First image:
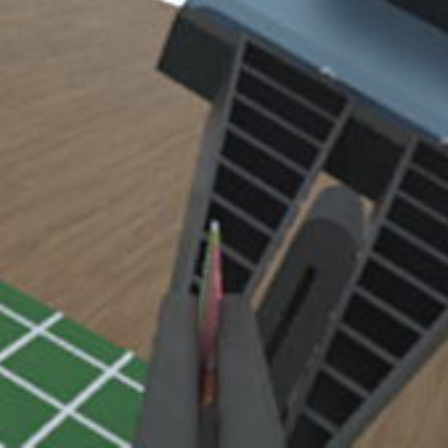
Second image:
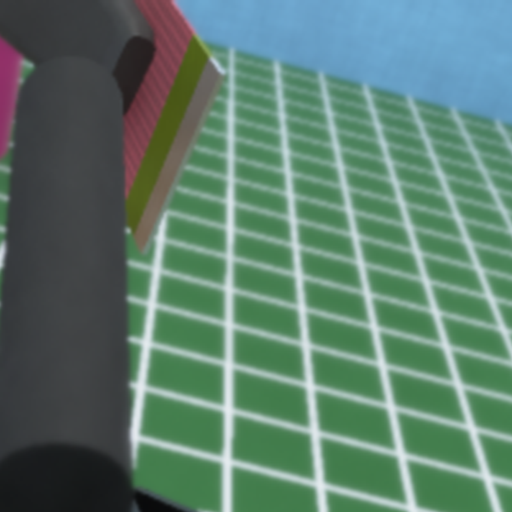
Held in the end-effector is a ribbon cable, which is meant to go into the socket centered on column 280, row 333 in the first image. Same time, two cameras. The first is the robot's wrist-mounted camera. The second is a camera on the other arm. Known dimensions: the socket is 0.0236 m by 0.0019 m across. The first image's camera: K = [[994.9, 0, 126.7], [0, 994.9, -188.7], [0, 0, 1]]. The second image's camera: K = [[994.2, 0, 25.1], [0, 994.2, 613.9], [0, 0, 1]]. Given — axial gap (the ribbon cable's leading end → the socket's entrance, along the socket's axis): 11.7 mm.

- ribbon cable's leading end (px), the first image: (203, 293)
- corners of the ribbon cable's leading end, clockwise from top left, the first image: (212, 222), (217, 223), (194, 365), (189, 364)
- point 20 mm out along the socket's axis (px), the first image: (265, 367)
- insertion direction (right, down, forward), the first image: [0.25, 0.24, 0.94]
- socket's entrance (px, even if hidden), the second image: (68, 240)
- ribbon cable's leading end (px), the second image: (181, 170)
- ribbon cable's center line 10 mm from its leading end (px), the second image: (157, 129)
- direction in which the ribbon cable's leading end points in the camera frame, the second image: [0.20, 0.78, -0.60]
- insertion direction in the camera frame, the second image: [-0.04, 0.83, -0.56]
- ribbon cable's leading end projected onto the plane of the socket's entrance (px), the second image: (186, 231)
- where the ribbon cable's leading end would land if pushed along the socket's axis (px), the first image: (215, 279)
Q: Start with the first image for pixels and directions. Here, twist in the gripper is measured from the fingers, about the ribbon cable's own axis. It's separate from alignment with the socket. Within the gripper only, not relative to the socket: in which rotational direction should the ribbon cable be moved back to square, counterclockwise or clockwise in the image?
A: Counterclockwise
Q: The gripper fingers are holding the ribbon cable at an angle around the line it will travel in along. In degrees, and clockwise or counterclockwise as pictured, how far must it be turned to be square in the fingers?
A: 9 degrees, counterclockwise
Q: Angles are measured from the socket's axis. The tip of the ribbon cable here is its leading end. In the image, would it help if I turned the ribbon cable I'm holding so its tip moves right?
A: Yes
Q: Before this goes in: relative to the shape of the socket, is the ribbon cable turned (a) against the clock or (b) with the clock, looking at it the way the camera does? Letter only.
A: a
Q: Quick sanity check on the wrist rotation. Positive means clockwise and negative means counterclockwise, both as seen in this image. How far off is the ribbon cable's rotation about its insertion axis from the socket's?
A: -19°
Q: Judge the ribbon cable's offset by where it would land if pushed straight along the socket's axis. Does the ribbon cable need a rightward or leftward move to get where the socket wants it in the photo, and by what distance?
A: Rightward, 10.6 mm
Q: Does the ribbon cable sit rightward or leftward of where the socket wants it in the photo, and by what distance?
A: Leftward, 10.6 mm
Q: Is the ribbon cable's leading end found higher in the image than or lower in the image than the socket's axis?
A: higher
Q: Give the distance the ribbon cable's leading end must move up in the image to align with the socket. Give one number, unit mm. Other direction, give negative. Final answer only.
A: -7.8
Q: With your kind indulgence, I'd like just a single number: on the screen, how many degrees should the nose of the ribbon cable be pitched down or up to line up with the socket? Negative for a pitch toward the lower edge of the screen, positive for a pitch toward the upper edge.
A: -10°
